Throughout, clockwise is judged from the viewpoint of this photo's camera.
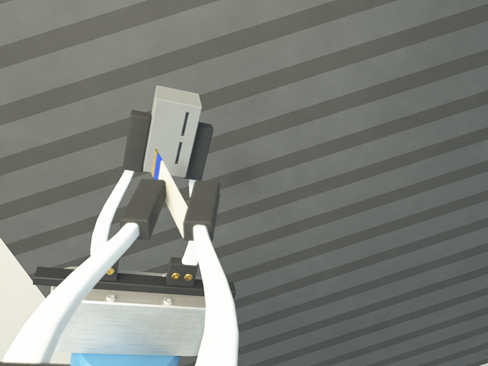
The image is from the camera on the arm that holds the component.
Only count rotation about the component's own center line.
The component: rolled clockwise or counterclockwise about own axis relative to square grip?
clockwise
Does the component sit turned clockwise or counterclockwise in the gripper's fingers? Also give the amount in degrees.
clockwise, 13.6 deg
